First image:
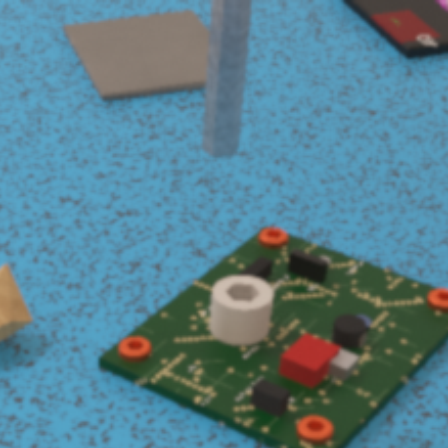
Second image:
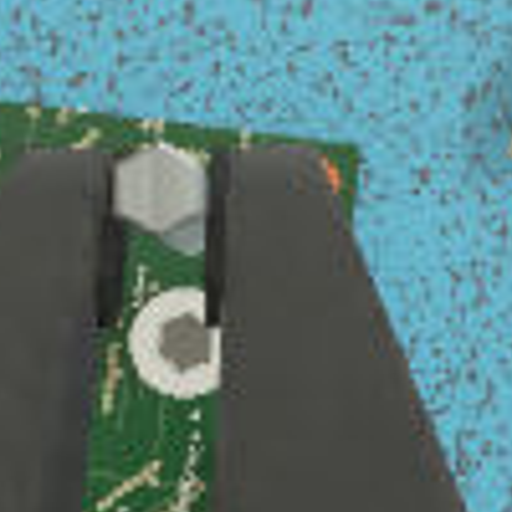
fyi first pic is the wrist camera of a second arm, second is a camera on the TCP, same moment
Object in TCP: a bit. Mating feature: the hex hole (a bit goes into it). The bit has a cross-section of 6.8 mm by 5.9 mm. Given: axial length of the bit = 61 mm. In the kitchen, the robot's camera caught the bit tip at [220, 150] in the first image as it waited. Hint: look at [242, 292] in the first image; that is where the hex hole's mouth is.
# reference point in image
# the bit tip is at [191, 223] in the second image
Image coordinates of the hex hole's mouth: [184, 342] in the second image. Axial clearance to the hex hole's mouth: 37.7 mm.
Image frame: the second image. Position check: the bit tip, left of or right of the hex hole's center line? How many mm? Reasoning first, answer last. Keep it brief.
Tip at [191, 223], hex hole at [184, 342]
Gap along the axis ≈ 37.7 mm
Pushed straight in, it lands at [203, 234]
Its miss has a component of 18.5 px right
Scale that way ≈ 8.54 px/mm
Offset = 18.5 / 8.54 = 2.2 mm
Answer: right, 2.2 mm
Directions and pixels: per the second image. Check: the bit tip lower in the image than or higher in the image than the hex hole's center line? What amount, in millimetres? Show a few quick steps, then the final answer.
Tip at [191, 223], hex hole at [184, 342]
Gap along the axis ≈ 37.7 mm
Pushed straight in, it lands at [203, 234]
Its miss has a component of 107.8 px up in the image
Scale that way ≈ 8.54 px/mm
Offset = 107.8 / 8.54 = 12.6 mm
Answer: higher, 12.6 mm
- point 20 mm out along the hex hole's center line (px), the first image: [251, 208]
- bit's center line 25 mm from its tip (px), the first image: [230, 13]
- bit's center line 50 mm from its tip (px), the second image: [166, 197]
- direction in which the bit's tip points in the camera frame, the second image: [0.07, 0.07, 1.00]
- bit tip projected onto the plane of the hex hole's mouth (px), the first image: [206, 319]
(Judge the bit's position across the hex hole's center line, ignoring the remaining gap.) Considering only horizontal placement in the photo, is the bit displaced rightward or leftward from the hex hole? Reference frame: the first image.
It's displaced leftward.
